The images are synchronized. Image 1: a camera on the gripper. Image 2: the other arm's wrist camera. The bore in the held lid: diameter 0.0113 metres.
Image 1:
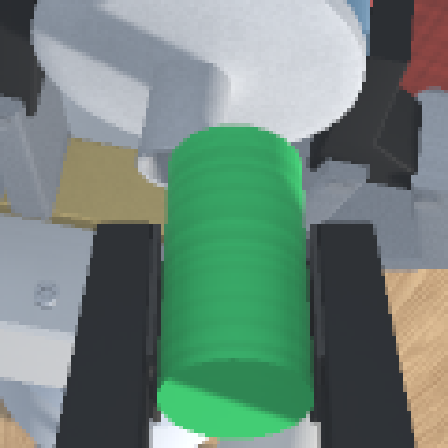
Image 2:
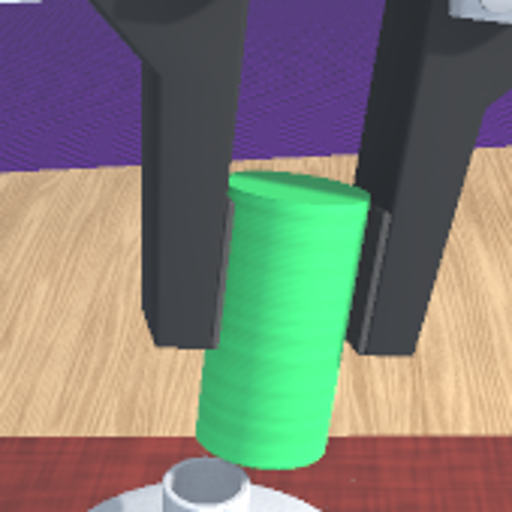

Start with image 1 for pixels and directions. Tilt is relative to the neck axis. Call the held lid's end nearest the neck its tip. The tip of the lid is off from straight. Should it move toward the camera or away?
toward
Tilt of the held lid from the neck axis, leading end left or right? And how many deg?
6° left
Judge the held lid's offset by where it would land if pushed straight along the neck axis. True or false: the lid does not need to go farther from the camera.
False
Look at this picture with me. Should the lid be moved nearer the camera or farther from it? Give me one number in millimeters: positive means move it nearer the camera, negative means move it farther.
-5.8 mm
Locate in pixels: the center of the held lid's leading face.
(234, 167)
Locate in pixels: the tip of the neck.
(177, 170)
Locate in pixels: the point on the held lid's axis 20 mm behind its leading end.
(235, 311)
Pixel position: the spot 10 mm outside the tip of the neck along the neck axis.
(164, 242)
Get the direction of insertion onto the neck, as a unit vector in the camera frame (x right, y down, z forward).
[0.13, -0.80, 0.59]
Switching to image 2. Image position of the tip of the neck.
(206, 482)
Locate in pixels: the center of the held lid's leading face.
(259, 440)
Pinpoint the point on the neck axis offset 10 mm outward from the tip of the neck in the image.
(206, 411)
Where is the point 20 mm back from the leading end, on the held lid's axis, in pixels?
(283, 281)
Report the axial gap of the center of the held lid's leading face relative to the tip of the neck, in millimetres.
1.7
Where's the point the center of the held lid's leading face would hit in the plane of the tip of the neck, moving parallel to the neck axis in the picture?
(259, 451)
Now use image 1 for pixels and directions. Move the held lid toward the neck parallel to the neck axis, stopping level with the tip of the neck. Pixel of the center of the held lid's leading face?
(236, 155)
